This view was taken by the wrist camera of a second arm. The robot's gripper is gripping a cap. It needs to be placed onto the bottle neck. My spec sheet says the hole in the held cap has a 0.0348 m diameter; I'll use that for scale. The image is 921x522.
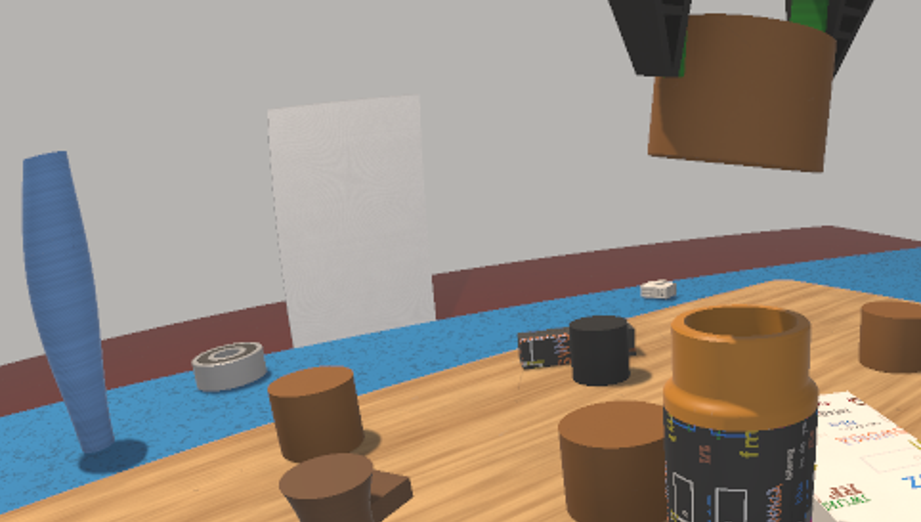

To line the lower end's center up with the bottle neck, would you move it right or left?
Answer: right
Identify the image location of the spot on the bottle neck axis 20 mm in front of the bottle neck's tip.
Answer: (741,236)
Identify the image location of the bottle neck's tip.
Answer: (741,320)
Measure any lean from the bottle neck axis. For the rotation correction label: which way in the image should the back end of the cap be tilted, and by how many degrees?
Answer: Left, 6°
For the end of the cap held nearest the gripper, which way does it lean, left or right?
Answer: right
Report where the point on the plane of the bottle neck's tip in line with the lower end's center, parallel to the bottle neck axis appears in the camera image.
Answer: (735,324)
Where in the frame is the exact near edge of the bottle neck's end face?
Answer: (741,339)
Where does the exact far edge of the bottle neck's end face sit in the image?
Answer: (740,304)
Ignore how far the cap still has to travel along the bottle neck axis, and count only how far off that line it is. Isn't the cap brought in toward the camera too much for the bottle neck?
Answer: Yes
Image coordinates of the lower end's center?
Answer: (735,163)
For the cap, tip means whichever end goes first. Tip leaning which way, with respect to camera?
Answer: Toward the camera.
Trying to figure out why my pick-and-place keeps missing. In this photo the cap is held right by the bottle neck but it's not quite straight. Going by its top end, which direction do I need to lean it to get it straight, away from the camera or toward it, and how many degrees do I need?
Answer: Toward the camera, 4°
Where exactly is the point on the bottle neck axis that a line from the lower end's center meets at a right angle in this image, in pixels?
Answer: (741,162)
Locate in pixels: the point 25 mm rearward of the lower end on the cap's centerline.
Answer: (746,53)
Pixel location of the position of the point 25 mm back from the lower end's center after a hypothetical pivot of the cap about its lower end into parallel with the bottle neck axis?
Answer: (734,51)
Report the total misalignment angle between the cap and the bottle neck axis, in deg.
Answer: 7 degrees
